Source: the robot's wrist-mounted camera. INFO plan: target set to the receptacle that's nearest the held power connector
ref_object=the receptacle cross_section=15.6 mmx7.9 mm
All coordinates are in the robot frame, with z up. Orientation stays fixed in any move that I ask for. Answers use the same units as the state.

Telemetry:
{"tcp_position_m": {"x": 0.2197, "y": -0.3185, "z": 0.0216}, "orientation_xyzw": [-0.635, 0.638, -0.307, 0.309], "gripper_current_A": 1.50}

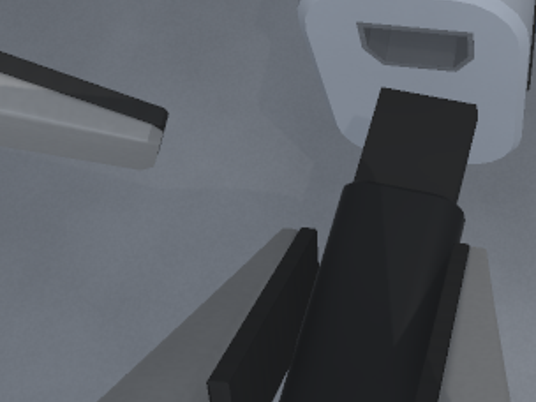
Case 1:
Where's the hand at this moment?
{"x": 0.2197, "y": -0.3185, "z": 0.0216}
